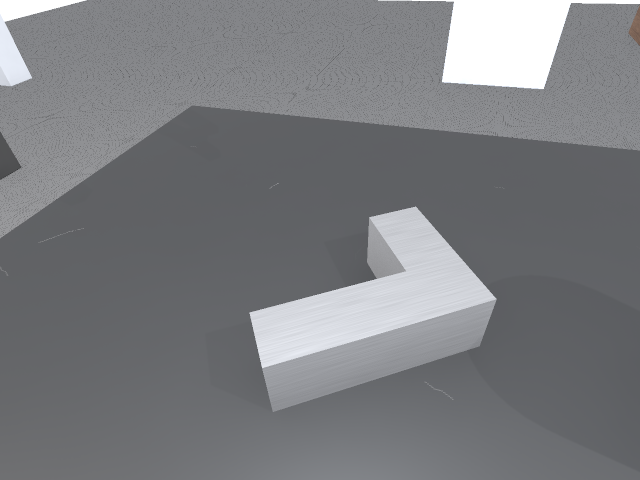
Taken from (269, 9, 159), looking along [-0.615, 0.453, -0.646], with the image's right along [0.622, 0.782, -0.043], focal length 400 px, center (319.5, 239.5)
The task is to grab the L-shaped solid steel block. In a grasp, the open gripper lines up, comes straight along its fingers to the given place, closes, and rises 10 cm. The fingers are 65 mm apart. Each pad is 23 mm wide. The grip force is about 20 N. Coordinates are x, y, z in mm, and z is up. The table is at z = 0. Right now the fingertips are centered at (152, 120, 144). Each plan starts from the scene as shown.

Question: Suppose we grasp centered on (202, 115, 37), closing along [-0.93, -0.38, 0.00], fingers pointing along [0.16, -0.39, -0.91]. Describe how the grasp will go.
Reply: It slips out as the fingers close.

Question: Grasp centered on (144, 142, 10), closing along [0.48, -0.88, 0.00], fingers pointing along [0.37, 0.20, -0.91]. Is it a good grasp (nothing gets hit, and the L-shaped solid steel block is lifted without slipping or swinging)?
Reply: No
